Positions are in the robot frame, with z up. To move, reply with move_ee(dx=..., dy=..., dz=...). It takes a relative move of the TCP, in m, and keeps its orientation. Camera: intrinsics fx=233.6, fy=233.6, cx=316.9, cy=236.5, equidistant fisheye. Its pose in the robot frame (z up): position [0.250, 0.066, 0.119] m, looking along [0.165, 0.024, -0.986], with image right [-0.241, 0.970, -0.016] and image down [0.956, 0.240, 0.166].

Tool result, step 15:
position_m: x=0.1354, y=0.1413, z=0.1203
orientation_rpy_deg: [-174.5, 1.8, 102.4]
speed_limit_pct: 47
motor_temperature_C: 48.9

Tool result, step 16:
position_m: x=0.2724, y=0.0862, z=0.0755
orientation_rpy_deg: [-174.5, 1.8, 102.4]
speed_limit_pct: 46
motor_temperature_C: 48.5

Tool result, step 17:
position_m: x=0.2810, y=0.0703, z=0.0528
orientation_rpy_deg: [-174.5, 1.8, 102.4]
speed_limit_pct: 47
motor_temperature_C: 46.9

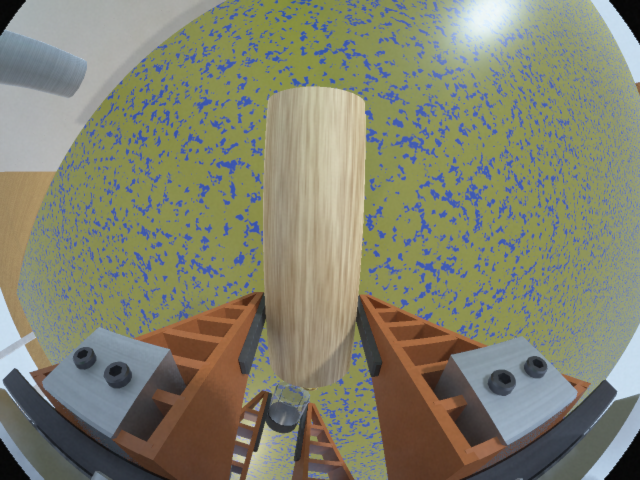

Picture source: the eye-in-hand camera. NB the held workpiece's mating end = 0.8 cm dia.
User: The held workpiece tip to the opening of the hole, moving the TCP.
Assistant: move_ee(dx=0.0141, dy=-0.0043, dz=-0.0060)
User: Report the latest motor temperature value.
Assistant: 46.9 C
